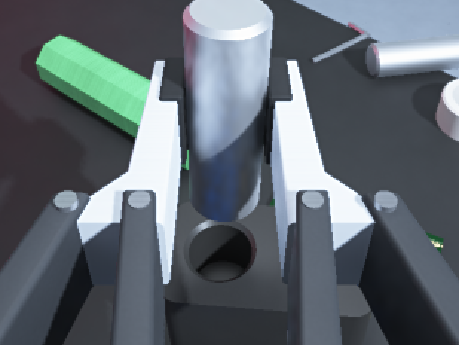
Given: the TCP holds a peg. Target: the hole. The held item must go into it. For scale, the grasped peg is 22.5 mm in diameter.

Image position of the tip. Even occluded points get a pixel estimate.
(224, 197)

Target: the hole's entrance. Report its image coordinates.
(220, 248)

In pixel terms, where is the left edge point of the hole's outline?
(188, 250)

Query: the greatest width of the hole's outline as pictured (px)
64

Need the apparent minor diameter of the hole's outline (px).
55

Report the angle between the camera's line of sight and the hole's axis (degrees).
33.3

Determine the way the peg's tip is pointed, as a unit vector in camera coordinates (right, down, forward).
[-0.02, 0.80, 0.60]

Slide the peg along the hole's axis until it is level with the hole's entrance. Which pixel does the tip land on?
(227, 266)

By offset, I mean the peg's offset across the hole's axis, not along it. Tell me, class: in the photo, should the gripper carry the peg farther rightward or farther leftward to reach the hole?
It should carry it farther leftward.

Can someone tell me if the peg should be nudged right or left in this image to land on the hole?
It should be nudged left.

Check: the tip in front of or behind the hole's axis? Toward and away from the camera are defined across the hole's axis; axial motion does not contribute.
In front

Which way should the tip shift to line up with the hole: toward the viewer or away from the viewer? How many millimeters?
7.8 mm away

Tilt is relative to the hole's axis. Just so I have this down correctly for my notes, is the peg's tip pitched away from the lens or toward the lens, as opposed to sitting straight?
Toward

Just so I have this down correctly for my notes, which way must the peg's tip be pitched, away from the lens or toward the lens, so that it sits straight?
Away

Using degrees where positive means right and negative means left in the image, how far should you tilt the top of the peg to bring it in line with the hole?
-2.7°
